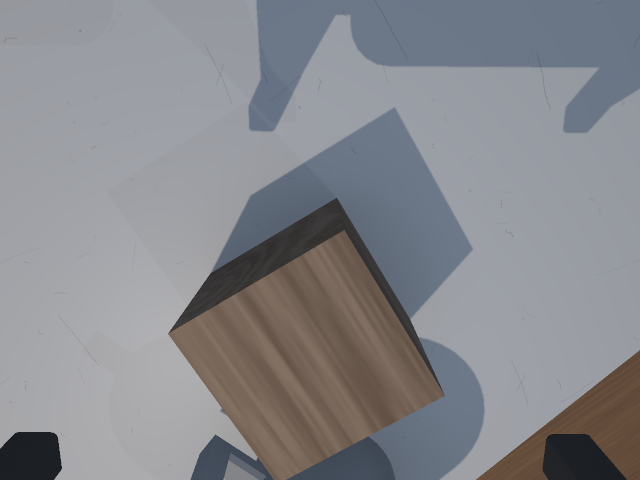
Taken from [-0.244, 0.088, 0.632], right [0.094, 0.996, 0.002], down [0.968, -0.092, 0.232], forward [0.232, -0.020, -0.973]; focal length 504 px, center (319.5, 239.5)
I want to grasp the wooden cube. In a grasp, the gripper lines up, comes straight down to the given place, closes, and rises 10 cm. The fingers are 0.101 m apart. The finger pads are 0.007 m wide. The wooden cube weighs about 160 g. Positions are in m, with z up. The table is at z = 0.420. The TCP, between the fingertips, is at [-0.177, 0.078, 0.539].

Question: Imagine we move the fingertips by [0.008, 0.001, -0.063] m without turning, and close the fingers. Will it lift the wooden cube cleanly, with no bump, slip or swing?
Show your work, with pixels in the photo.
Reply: Open fingertips: [162, 351] and [464, 352]
Their height above the table: 0.057 m
Way in: clear.
The fingers overlap it by 0.008 m from their tips.
Width at the pads: 0.079 m
Once gripped, the pads press on it about 25° from head-on.
Weight: about 160 g
Center of mass: [310, 325], 0.001 m horizontally from the middle of where it's gripped
The pads can hold that.
Answer: Yes.

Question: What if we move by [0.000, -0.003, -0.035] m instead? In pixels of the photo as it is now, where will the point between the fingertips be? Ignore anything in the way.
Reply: [296, 372]

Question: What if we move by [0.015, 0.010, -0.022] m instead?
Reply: [350, 442]

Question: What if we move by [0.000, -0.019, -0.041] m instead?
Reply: [240, 367]

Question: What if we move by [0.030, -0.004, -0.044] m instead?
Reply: [305, 446]

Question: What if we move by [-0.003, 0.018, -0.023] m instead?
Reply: [375, 377]

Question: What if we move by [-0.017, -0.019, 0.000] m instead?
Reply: [202, 387]
